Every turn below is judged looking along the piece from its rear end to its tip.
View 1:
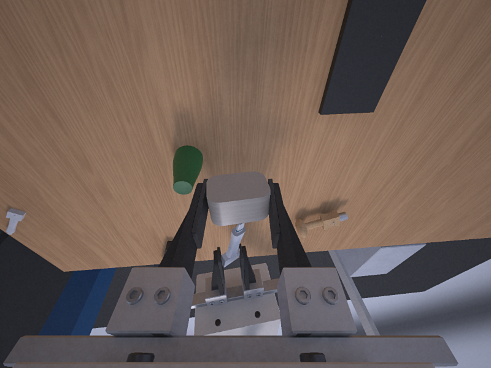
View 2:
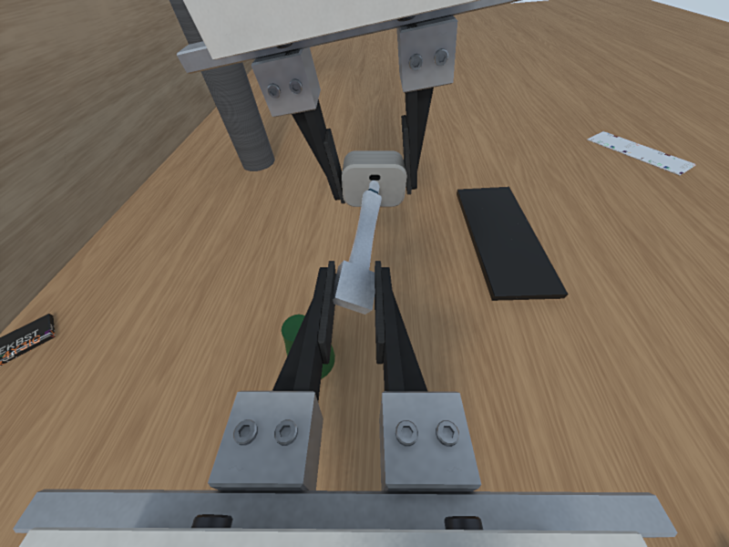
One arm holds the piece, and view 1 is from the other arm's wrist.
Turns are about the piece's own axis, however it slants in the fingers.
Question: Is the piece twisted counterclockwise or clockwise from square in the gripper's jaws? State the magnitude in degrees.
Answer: Clockwise, 26°

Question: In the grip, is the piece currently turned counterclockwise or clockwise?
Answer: Clockwise

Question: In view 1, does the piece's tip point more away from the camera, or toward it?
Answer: Toward
